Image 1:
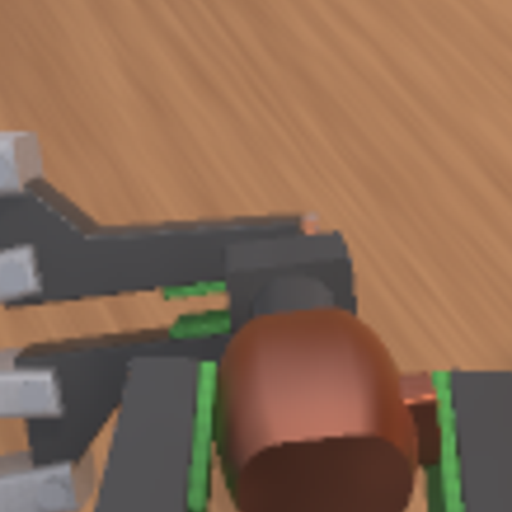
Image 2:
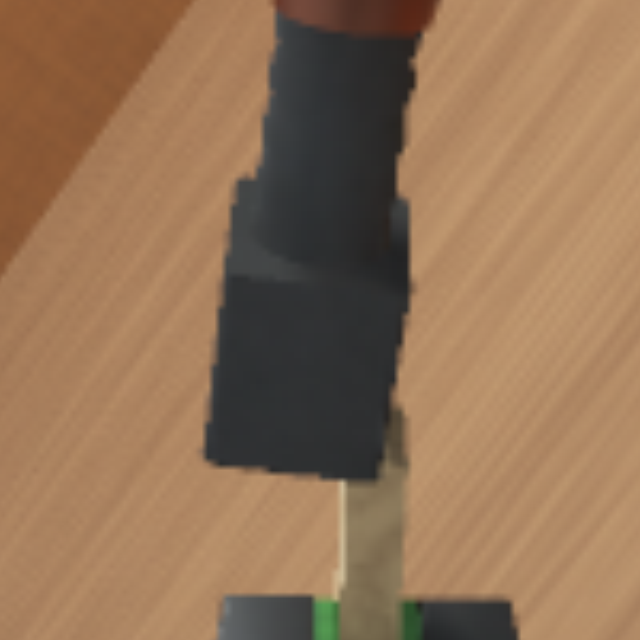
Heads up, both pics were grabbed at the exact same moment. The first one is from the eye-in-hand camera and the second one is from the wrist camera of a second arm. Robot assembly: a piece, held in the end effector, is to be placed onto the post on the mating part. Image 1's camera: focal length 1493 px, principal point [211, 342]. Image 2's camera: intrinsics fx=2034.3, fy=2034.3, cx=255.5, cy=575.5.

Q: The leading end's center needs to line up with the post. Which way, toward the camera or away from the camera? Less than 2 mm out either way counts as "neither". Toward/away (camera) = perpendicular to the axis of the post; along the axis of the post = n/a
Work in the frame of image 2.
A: neither
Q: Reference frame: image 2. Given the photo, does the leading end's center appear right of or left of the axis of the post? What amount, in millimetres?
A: Left, 6 mm
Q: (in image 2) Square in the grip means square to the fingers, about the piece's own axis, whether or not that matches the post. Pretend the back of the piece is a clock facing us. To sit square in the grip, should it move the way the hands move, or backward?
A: It should move the way the hands move, 8.9°.
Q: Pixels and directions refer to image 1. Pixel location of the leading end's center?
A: [287, 280]
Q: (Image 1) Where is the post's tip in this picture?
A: [299, 319]
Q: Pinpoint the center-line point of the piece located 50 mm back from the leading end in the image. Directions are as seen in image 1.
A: [312, 420]
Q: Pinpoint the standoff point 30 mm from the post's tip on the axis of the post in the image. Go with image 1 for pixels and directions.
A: [303, 372]
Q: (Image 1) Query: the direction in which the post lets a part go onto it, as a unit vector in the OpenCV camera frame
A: [0.04, -0.21, 0.98]
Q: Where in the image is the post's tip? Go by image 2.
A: [375, 434]
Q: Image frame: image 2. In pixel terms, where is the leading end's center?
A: [294, 419]
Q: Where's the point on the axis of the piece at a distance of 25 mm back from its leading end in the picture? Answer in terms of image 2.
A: [343, 61]
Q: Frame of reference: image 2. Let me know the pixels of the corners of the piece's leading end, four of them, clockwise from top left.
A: [215, 356], [378, 376], [379, 487], [201, 466]
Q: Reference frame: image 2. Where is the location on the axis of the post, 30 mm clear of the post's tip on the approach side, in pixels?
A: [394, 2]
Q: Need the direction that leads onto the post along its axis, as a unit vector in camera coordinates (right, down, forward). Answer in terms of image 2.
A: [0.00, 0.82, 0.58]
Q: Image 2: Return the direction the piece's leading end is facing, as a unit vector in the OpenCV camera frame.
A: [-0.11, 0.83, 0.55]
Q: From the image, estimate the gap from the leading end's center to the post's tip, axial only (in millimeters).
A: 2 mm
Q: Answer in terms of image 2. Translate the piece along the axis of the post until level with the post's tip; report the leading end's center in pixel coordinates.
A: [293, 438]
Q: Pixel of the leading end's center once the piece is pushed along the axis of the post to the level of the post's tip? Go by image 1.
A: [287, 278]
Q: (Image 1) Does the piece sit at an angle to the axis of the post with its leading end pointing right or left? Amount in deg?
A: Left, 2.4°
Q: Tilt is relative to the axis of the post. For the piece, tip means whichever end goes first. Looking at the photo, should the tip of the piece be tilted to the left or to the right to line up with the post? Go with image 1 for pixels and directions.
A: To the right.
